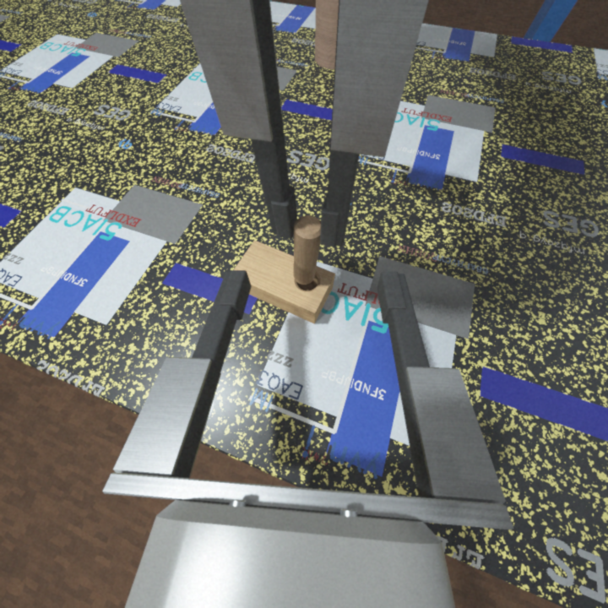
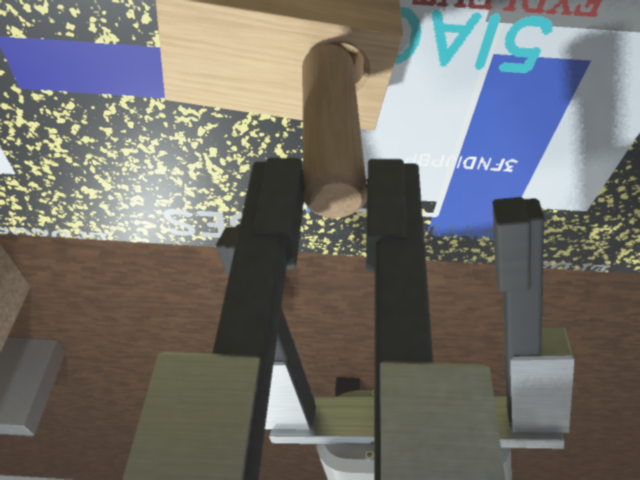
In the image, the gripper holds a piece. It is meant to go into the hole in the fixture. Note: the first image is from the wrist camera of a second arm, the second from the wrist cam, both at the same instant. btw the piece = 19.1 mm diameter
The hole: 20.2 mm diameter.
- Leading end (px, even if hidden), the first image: (303, 276)
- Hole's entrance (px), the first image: (307, 280)
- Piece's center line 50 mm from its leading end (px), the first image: (307, 242)
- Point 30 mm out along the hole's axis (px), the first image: (307, 261)
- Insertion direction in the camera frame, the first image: [0.01, 0.39, 0.92]
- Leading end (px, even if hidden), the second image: (327, 64)
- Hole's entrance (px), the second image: (338, 70)
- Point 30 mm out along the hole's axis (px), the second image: (336, 120)
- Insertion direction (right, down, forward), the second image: [0.04, -0.78, 0.62]
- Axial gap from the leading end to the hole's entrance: 0.7 mm
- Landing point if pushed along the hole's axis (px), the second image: (327, 63)
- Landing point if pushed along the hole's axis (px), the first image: (303, 276)
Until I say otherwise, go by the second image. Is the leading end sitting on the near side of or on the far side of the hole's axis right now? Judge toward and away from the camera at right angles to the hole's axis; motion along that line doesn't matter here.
Near side
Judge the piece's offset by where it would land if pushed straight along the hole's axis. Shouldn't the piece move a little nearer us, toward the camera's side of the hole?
No
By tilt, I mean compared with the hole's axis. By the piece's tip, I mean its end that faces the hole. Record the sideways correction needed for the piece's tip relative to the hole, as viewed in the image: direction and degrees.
Right, 4°
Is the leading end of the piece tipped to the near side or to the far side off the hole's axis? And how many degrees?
0°
